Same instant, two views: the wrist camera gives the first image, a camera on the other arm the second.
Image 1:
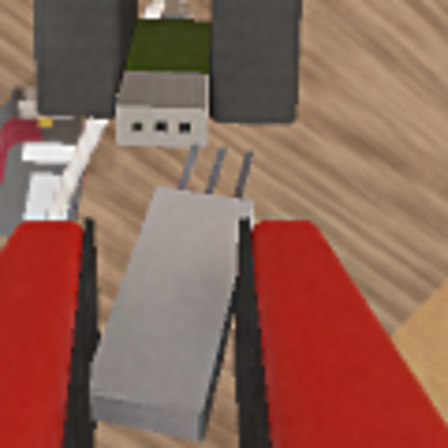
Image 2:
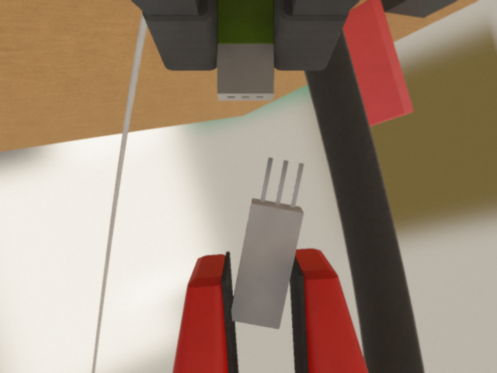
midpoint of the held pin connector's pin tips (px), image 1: (223, 150)
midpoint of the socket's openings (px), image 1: (160, 127)
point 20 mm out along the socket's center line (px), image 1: (144, 239)
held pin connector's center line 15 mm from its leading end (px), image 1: (186, 272)
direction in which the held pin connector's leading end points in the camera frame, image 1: [0.24, -0.51, 0.82]
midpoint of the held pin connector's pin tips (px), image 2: (286, 160)
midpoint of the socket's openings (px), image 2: (245, 97)
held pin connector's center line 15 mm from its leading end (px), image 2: (268, 247)
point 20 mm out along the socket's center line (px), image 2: (245, 212)
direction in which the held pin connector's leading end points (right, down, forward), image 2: [0.18, -0.97, -0.17]
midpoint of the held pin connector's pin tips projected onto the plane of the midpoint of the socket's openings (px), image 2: (285, 90)
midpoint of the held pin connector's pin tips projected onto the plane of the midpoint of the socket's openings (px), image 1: (224, 94)

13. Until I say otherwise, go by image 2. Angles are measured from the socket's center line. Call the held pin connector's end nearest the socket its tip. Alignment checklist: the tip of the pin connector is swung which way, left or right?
right

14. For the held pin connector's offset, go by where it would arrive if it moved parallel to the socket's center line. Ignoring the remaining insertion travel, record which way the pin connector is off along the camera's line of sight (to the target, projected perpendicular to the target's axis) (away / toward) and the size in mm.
Toward, 4 mm

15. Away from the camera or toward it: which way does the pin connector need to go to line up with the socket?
away

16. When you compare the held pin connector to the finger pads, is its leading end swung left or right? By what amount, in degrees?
14° right

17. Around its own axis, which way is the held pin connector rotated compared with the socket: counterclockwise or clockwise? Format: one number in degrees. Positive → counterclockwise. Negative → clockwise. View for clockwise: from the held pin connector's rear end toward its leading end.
1

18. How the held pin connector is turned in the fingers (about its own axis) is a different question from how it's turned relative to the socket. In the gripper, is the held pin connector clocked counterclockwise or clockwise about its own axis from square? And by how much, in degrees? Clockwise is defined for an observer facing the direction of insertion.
2° counterclockwise

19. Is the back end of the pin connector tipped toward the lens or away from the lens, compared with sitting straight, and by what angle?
Away from the lens, 11°

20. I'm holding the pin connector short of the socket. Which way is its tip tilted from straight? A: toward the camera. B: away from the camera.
A

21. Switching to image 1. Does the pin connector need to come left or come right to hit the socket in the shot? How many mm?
Left, 6 mm

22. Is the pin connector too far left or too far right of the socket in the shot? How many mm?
Right, 6 mm

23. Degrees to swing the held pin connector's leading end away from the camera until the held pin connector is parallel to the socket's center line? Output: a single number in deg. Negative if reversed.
12

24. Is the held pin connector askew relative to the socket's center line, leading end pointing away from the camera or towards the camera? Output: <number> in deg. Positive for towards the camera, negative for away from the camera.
12
